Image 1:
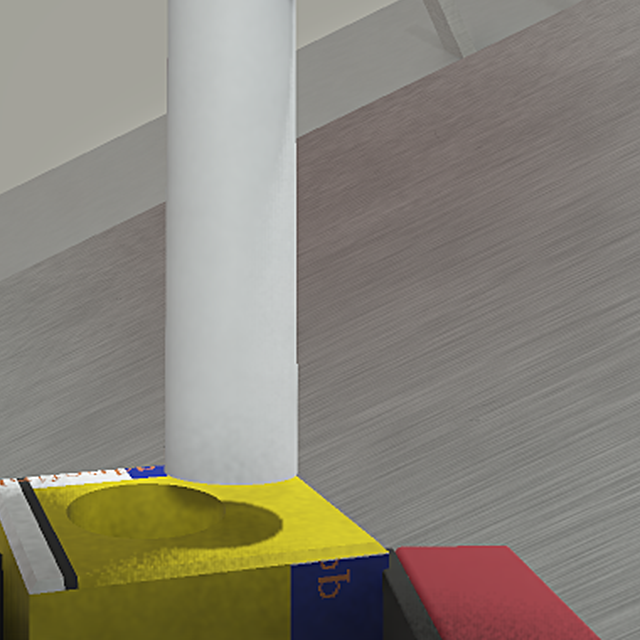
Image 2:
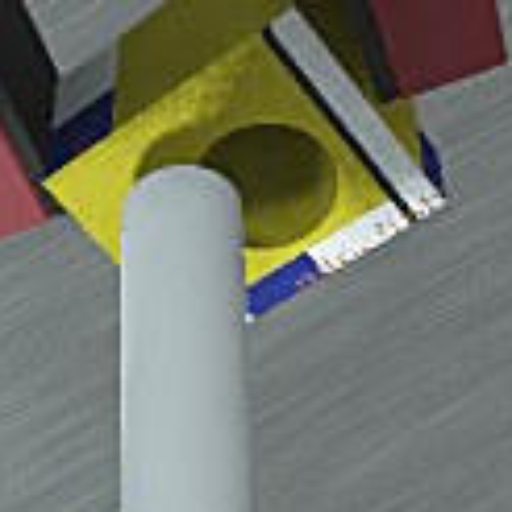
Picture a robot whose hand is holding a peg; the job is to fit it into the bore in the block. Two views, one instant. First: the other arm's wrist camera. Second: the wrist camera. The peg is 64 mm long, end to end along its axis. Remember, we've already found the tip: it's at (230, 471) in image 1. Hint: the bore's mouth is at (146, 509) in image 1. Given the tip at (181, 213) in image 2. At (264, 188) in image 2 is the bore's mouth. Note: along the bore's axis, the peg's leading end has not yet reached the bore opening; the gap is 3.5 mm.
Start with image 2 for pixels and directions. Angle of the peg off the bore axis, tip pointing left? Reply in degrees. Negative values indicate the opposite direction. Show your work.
Tip at (181, 213)
20 mm back along its center line: (186, 396)
If it were straight, that would be at (176, 373)
The difference has a component of 9.8 px right
At about 14.1 px/mm, that's 9.8 / 14.1 = 0.7 mm
Its back end leans asin(0.7 / 20) = 2° that way, so its tip points left
Answer: 2
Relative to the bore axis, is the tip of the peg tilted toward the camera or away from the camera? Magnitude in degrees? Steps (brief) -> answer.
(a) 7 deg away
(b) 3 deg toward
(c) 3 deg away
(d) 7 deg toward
If it were straight, the peg would be seen about 33° from end-on
It's seen about 40° from end-on
Its back end leans 40 - 33 = 7° away from the camera, so its tip points toward the camera
Answer: d
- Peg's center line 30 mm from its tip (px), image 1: (231, 51)
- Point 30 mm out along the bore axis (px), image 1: (145, 97)
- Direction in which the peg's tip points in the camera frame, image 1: [-0.01, 1.00, -0.09]
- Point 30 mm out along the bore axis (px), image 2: (269, 432)
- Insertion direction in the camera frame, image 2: [0.08, -0.74, 0.67]
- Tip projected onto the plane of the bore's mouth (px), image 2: (182, 188)
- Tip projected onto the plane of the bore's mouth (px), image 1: (230, 520)
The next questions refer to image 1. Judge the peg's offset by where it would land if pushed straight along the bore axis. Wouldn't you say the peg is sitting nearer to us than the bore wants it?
Yes
